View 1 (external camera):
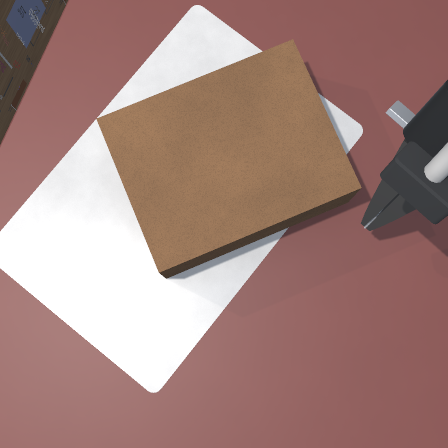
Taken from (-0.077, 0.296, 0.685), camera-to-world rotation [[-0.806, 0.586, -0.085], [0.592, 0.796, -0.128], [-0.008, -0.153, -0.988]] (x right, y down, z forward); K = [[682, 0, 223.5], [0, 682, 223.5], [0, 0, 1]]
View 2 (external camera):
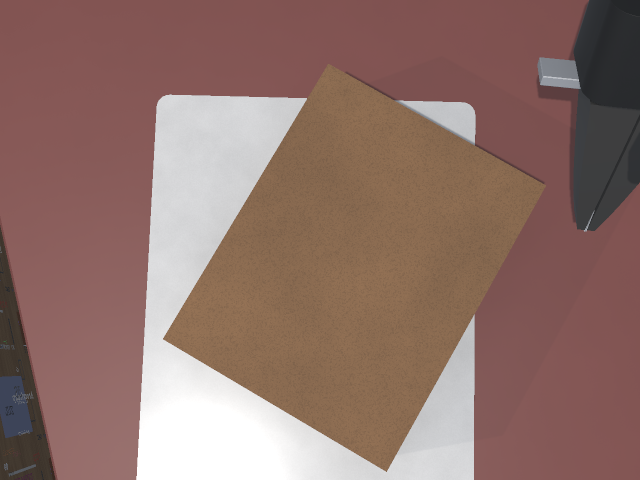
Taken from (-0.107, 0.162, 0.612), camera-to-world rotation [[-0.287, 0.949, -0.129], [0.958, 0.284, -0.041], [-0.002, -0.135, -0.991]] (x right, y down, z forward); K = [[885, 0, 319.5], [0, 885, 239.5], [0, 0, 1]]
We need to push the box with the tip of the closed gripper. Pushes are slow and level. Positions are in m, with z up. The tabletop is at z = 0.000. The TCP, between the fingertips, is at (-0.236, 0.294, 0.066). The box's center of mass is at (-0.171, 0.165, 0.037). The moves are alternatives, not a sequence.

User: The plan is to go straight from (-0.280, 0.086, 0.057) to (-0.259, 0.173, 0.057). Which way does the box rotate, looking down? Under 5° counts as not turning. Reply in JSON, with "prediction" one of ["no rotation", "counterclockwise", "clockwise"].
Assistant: {"prediction": "clockwise"}

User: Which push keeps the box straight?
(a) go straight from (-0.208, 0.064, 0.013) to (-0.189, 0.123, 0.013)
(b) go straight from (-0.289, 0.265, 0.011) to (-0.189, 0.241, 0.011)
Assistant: (a)

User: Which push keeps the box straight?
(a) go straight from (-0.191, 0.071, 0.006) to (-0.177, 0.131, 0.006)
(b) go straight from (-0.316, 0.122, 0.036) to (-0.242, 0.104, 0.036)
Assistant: (a)

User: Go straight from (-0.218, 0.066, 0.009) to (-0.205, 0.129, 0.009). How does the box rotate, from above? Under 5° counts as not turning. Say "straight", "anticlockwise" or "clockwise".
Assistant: clockwise

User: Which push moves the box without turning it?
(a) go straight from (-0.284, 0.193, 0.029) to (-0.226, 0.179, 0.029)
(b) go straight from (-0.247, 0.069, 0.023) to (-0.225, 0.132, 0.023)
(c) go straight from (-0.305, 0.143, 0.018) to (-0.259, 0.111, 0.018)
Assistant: (a)

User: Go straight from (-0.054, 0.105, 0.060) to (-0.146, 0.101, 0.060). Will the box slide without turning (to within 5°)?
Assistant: No.

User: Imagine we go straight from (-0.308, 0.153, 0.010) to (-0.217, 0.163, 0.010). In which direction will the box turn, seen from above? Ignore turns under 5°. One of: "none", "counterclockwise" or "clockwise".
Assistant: none

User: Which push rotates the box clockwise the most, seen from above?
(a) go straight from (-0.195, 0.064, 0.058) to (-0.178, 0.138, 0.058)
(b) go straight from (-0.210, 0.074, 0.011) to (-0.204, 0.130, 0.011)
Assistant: (b)

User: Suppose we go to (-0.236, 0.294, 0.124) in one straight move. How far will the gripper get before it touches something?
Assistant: All the way
